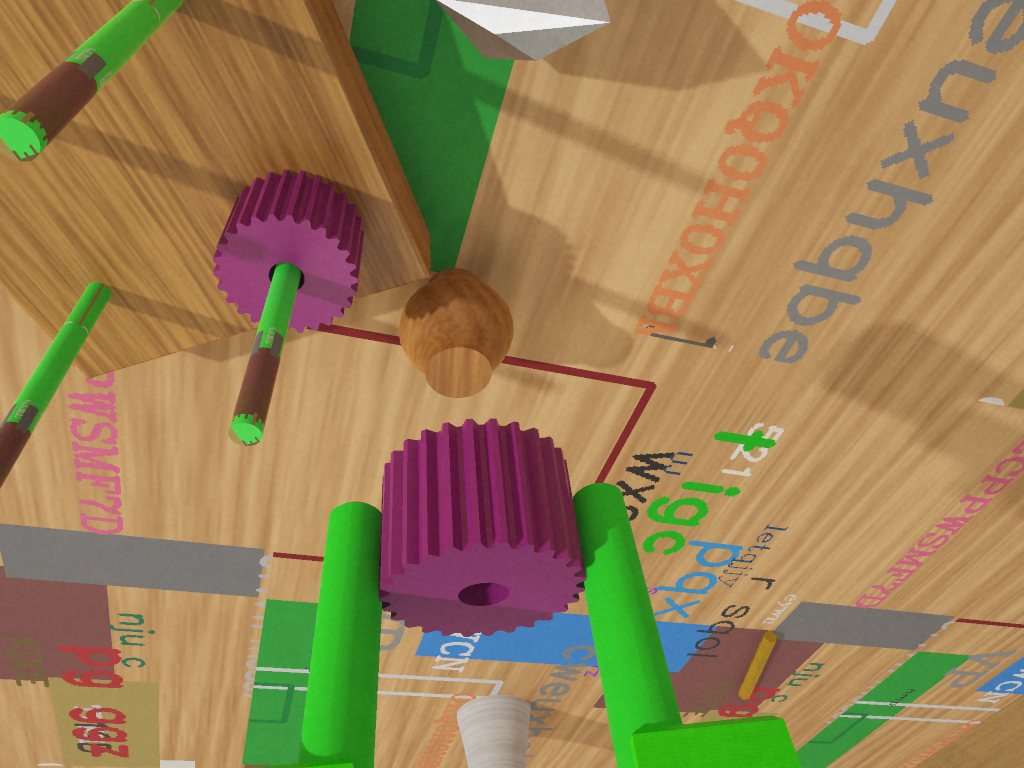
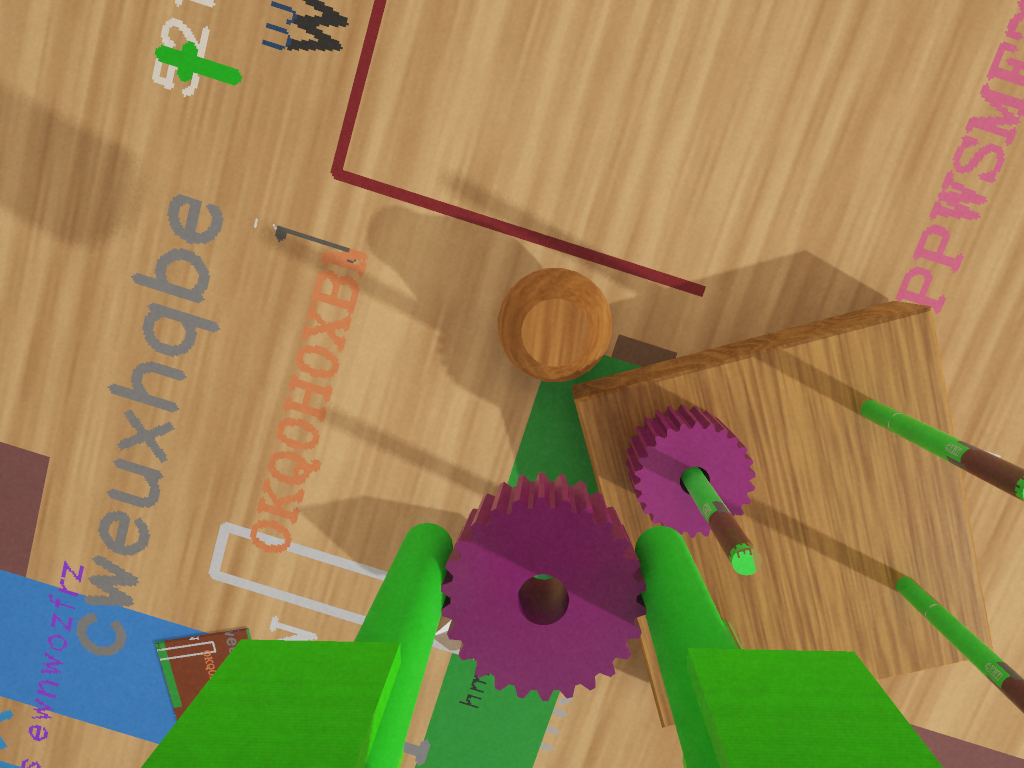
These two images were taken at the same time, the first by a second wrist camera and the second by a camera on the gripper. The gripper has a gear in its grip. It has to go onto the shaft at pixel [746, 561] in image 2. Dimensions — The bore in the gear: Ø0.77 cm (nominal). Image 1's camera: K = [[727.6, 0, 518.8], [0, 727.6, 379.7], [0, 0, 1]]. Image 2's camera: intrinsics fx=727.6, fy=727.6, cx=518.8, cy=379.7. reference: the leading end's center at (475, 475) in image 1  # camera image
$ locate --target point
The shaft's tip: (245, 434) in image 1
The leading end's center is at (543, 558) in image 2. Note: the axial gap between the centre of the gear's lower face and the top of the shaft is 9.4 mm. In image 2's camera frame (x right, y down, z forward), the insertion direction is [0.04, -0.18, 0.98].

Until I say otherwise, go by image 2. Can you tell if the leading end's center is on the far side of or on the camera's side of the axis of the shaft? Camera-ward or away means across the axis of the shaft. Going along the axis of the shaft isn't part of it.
camera's side
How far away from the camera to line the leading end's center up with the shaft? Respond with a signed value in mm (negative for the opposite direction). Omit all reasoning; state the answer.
17
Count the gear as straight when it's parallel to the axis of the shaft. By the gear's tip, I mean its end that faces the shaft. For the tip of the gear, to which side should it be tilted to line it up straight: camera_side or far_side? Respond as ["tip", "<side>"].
["tip", "camera_side"]
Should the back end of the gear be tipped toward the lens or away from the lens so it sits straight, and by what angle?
Away from the lens, 7°
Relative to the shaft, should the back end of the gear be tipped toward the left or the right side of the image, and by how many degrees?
Toward the left side, 2 degrees
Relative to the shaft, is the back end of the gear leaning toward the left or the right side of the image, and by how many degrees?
Toward the right side, 2 degrees
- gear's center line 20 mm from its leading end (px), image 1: (483, 586)
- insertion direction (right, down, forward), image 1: [-0.10, -0.65, 0.75]
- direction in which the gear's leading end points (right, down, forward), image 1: [-0.10, -0.75, 0.66]
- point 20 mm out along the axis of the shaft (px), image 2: (780, 613)
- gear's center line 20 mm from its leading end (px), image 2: (543, 597)
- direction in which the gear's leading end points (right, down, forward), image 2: [0.04, -0.05, 1.00]
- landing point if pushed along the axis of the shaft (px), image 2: (543, 537)
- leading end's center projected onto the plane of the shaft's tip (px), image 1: (473, 435)
